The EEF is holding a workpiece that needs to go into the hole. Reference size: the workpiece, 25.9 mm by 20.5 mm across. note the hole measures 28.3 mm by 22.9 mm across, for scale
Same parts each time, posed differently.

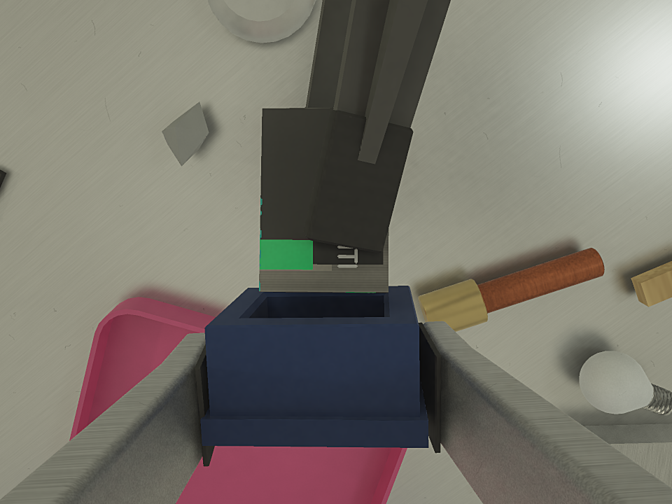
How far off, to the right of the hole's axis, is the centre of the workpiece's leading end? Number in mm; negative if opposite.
1.5

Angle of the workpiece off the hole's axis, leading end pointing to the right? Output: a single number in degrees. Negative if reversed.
-2

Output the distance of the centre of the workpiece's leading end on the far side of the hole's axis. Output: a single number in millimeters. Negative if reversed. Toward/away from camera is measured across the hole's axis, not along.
-2.0

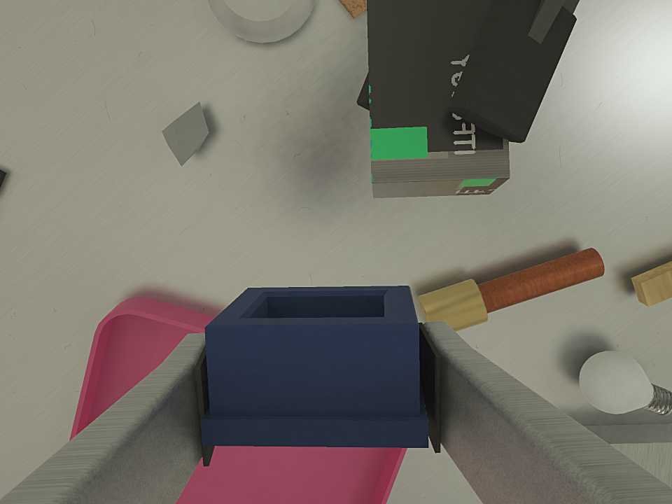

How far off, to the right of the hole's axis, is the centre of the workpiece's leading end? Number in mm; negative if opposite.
25.0

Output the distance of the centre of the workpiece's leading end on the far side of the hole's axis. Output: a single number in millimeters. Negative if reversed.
-3.2

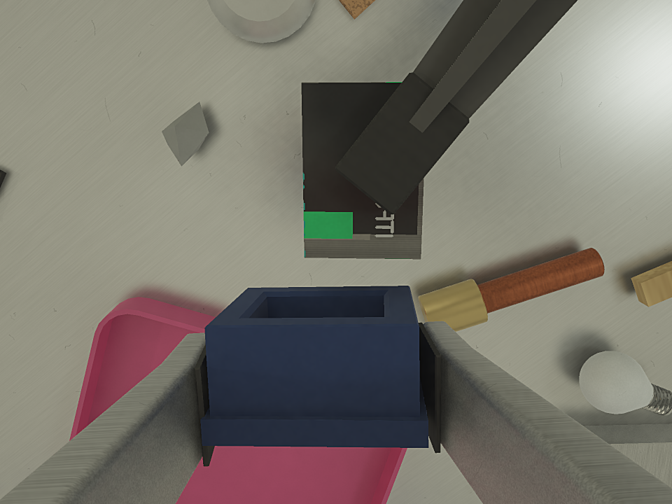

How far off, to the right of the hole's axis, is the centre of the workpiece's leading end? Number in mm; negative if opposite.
10.2

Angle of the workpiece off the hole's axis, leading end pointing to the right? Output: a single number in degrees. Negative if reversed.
-2

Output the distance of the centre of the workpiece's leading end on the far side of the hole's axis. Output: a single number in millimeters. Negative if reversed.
12.3

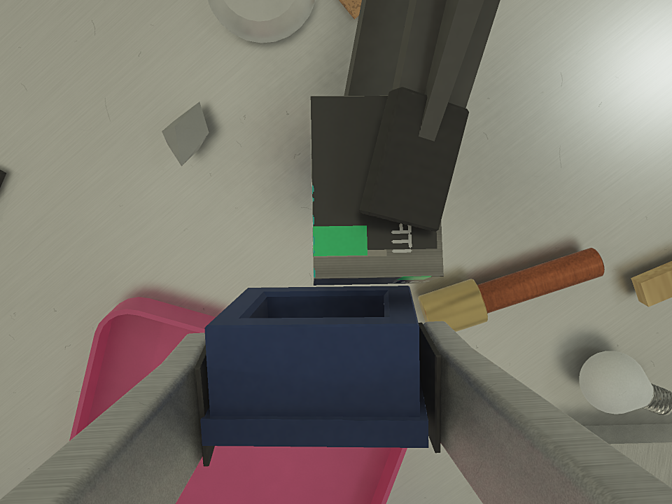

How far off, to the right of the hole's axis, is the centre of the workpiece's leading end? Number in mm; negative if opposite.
11.8

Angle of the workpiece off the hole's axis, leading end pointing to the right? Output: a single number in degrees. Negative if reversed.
0

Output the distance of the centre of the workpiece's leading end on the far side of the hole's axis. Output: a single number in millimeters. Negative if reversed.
-2.0

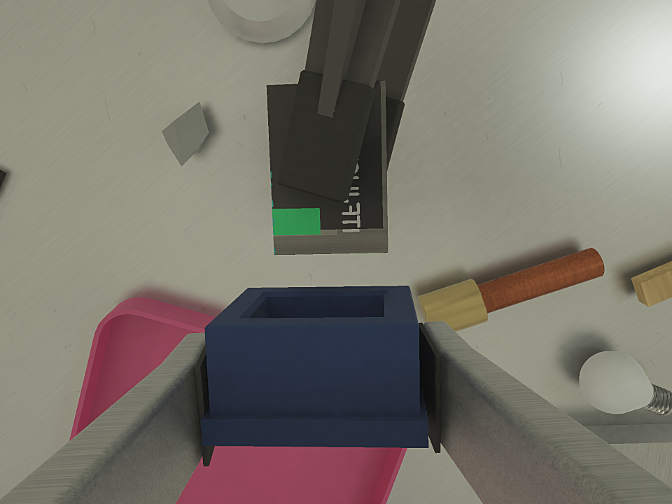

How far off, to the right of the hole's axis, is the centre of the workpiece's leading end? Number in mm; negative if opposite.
3.6

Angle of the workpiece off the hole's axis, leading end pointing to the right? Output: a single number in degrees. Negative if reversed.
0

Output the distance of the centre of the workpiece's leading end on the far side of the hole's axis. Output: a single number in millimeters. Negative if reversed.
14.8

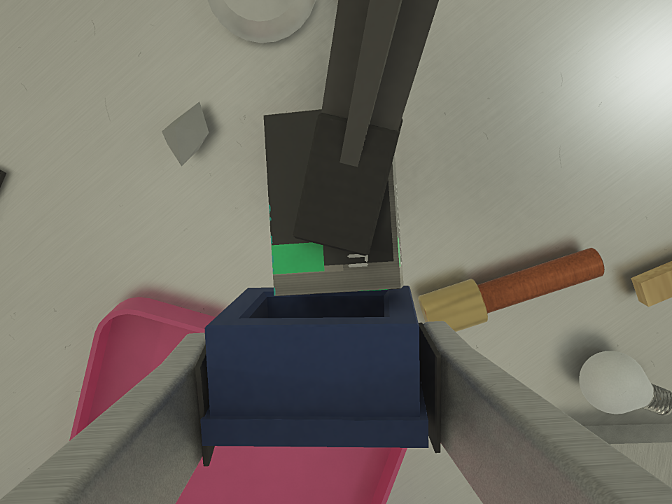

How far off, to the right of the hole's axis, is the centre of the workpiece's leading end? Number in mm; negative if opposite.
5.2

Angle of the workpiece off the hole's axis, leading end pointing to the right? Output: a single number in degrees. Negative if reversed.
2

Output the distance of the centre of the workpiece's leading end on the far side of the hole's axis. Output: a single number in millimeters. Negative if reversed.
-0.5

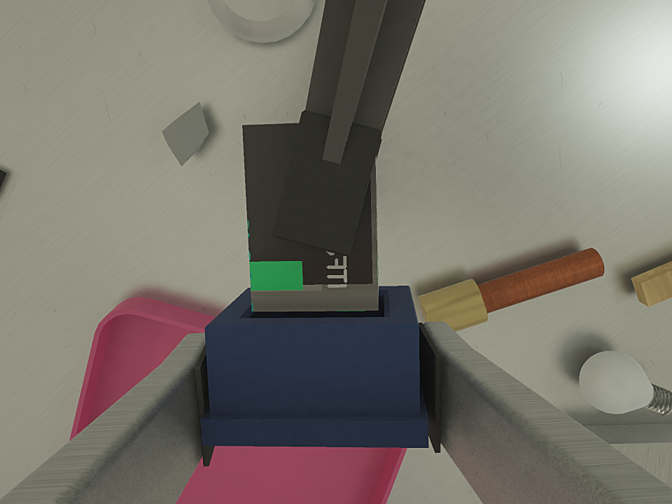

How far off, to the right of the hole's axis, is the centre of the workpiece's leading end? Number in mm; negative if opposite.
0.0

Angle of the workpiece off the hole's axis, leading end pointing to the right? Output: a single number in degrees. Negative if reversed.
0

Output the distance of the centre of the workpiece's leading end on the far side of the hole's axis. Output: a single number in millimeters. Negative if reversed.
0.0

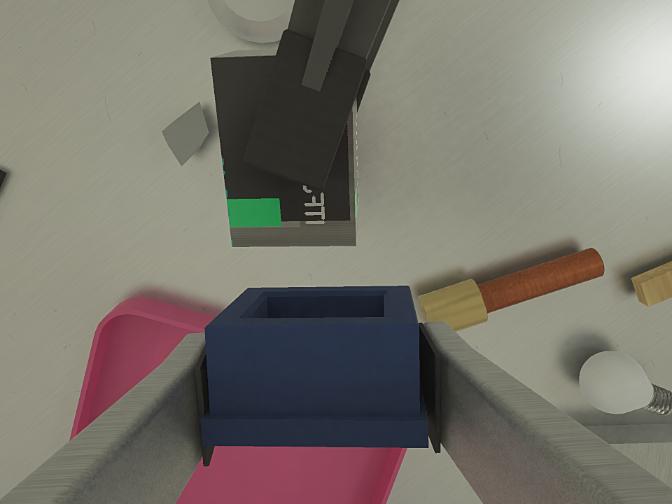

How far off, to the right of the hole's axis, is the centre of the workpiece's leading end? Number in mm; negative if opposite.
-3.9

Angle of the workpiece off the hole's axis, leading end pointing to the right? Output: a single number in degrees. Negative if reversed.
1

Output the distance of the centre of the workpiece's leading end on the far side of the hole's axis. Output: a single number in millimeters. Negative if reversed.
3.8
